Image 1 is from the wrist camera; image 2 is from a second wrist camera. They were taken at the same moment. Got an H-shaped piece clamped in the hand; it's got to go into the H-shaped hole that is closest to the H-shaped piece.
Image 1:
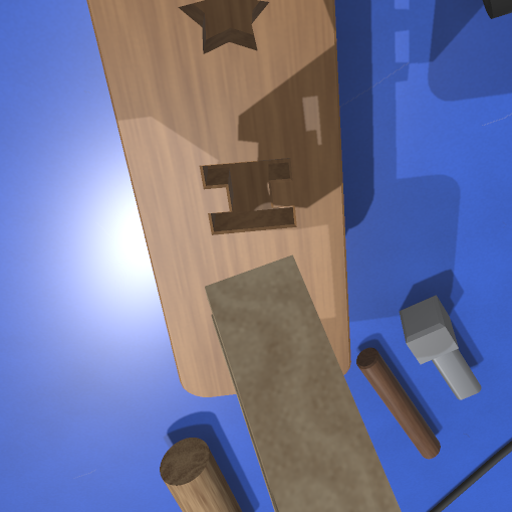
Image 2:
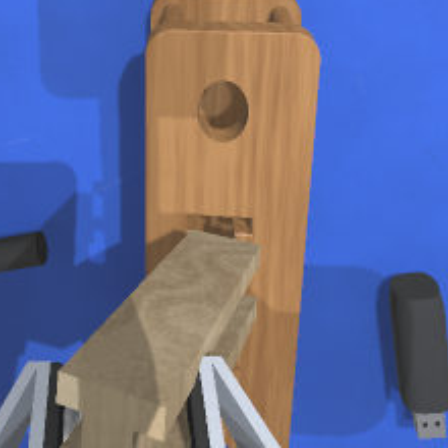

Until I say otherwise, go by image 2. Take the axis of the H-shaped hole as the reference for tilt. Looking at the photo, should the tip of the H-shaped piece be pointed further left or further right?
It should be pointed further left.
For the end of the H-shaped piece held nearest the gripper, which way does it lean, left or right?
left
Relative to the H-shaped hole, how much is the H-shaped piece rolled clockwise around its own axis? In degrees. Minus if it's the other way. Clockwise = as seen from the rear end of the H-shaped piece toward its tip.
0
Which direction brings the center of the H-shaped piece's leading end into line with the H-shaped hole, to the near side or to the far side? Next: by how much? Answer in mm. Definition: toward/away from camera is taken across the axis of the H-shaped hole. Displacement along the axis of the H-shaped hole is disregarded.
7.2 mm to the far side
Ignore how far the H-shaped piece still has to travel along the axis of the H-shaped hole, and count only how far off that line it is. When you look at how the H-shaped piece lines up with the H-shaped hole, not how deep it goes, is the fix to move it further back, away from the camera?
Yes
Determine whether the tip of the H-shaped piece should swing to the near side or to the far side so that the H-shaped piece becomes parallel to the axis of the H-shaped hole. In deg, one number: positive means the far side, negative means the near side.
-22
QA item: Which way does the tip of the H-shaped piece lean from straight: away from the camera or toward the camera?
The tip leans 22° away from the camera.
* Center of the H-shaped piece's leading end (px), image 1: [251, 290]
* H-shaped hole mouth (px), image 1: [250, 197]
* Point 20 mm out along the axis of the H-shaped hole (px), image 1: [247, 271]
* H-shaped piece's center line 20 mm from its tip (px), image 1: [292, 399]
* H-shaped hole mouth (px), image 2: [218, 244]
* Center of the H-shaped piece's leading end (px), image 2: [223, 272]
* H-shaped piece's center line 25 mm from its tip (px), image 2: [189, 323]
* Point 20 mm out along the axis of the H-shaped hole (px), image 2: [222, 311]
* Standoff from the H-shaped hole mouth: 16.9 mm
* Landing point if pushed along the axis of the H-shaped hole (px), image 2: [219, 219]
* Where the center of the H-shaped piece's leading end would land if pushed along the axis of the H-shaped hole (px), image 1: [253, 227]
